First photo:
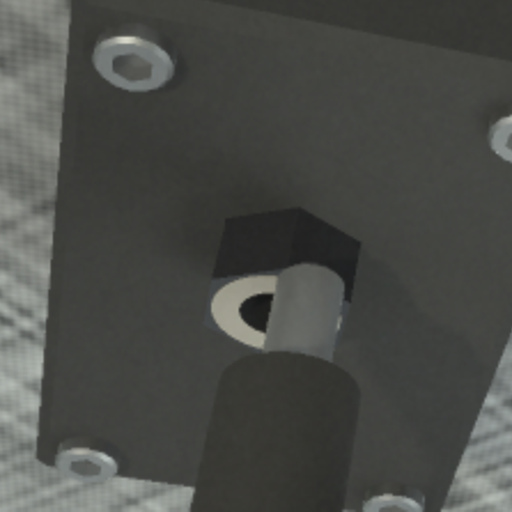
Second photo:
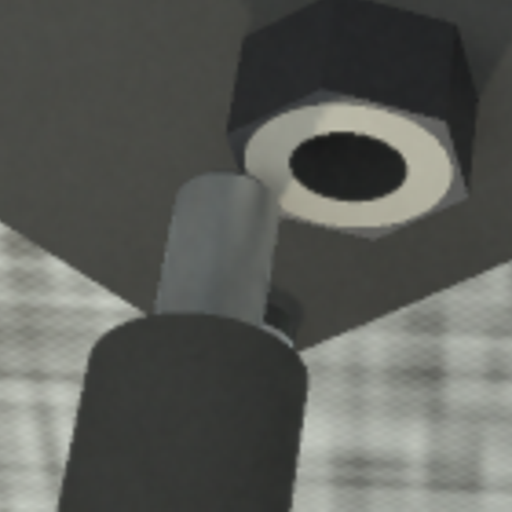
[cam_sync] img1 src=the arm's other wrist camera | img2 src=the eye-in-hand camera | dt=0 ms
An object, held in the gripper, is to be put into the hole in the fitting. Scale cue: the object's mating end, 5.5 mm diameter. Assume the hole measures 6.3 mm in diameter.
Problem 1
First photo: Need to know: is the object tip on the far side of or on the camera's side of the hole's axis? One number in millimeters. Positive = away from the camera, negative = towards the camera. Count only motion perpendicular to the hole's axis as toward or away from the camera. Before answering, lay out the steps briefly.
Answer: The first photo: leading end at (312, 276), hole at (276, 314)
The second photo: leading end at (230, 191), hole at (348, 166)
Let g be the gap along the axis, d the offset away from the first photo's camera, and s the offset to the right in the first photo
s ≈ 2.3 mm
In the first photo it looks -3.4 mm out along the axis: 0.83 g + 0.56 d - 0.01 s = -3.4
In the second photo it looks 1.9 mm out along the axis: 0.82 g - 0.43 d - 0.39 s = 1.9
Solving: g = 0.1 mm, d = -6.2 mm
=> -6.2

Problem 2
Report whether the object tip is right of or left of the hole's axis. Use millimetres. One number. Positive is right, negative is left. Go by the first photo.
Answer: 2.3

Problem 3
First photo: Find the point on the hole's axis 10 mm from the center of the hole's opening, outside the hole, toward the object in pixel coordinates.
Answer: (255, 417)

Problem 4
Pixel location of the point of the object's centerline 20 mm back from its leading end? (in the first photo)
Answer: (270, 496)

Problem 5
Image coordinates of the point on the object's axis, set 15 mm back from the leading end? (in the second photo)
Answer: (186, 445)

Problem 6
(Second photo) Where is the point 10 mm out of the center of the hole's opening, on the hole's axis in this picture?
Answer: (325, 331)

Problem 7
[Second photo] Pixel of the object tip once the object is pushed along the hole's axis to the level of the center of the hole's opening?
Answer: (231, 188)

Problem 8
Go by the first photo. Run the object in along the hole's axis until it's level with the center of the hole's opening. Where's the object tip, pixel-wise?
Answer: (312, 275)
